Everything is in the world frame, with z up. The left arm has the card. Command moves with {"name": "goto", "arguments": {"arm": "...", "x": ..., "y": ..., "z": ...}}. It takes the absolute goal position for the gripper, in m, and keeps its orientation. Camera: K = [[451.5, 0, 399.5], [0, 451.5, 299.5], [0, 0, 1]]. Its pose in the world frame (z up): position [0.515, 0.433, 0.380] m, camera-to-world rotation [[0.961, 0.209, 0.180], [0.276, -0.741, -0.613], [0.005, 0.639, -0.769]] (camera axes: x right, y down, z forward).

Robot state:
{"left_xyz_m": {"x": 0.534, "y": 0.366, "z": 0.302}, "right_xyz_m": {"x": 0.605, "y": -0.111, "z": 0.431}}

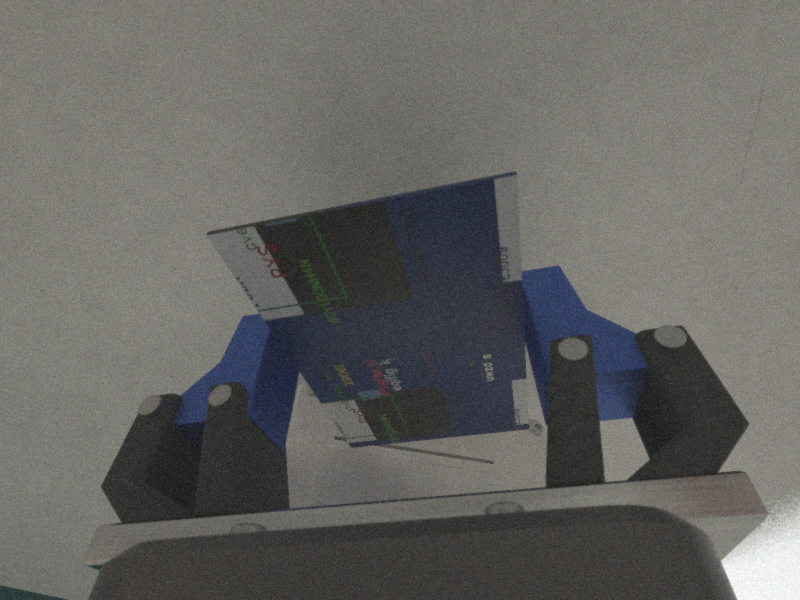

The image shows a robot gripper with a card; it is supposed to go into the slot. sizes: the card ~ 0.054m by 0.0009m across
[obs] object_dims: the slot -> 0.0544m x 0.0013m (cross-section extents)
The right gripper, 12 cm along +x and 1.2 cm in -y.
{"name": "goto", "arguments": {"arm": "right", "x": 0.725, "y": -0.123, "z": 0.431}}
